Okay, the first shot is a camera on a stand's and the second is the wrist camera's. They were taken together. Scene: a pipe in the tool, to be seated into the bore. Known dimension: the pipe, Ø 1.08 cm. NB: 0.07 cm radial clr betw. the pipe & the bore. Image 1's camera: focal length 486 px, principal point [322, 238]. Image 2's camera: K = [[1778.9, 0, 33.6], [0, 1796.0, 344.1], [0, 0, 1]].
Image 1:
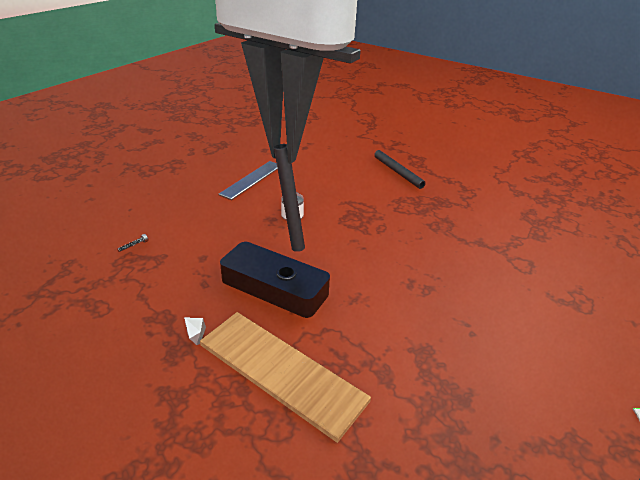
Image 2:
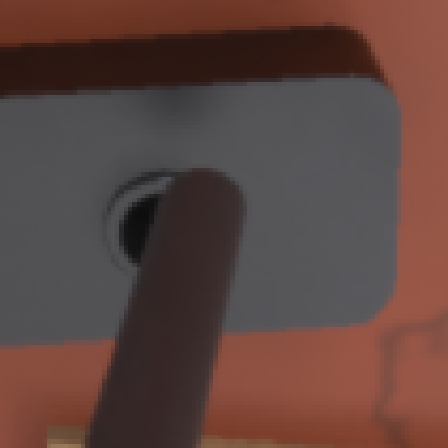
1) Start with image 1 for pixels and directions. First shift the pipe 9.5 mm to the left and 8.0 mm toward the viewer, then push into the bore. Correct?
Not yet. Swing the pipe's rear end 9° to the right and 6° toward the viewer, pivoting on its tip. Then make that move, and guide it straight in.
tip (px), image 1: [298, 248]
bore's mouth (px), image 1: [286, 271]
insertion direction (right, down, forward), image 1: [-0.04, 0.80, 0.59]
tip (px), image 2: [202, 209]
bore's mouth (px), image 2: [163, 233]
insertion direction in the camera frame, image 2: [0.00, -0.49, 0.87]
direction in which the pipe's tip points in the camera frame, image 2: [0.19, -0.48, 0.86]
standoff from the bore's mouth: 18.2 mm
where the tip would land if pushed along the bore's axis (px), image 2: [191, 150]
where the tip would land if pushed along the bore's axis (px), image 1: [298, 265]
